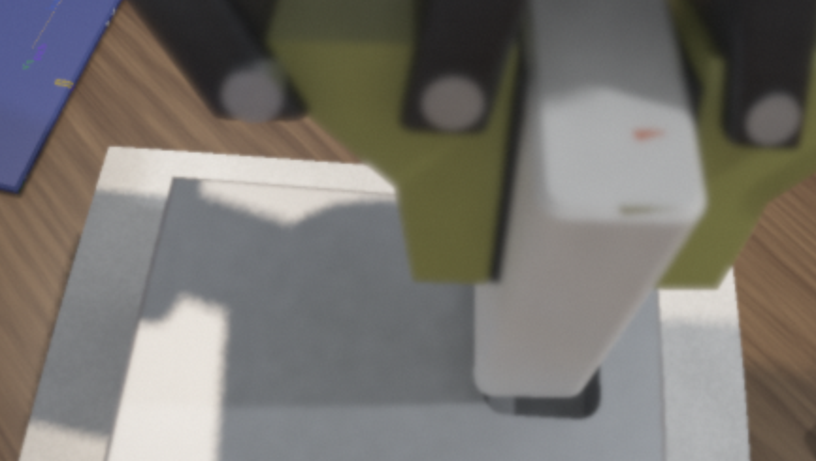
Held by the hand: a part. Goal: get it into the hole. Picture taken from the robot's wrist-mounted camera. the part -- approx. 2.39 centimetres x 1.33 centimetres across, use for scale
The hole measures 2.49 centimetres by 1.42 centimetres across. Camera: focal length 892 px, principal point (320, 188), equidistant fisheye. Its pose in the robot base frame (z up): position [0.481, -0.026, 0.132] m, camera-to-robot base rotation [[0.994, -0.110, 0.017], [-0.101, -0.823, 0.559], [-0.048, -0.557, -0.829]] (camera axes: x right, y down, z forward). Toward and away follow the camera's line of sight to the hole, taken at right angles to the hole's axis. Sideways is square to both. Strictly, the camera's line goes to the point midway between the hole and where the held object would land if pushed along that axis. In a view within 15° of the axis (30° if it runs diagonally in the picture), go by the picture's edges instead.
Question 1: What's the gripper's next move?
Tilt the part's upper end 4 degrees away from the camera, pivoting on its tip. Twist it 3 degrees clockwise, as seen from its upper end. Shift the part 3 mm right and 1 mm towards the camera. Then slide it straight in.
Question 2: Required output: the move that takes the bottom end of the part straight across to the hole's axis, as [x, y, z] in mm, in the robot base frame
[1.8, -2.2, 0.0]
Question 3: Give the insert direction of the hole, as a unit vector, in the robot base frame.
[0.00, 0.00, -1.00]
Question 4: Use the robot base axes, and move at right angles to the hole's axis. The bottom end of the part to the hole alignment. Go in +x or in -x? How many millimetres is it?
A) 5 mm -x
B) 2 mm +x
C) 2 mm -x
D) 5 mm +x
B
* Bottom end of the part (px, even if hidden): (527, 305)
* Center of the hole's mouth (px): (543, 322)
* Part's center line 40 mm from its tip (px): (596, 121)
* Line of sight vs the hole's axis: 27 degrees
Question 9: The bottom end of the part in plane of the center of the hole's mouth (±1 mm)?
Yes
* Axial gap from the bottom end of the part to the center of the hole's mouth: 1 mm
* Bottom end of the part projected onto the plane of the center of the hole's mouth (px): (526, 308)
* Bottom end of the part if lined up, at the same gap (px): (545, 318)
